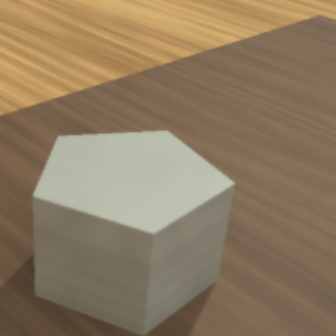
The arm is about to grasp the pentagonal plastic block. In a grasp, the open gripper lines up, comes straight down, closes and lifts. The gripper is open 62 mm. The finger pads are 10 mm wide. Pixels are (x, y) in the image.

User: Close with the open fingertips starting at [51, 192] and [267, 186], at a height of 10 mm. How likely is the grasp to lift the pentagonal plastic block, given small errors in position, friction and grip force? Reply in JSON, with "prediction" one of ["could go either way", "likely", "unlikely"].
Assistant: {"prediction": "could go either way"}
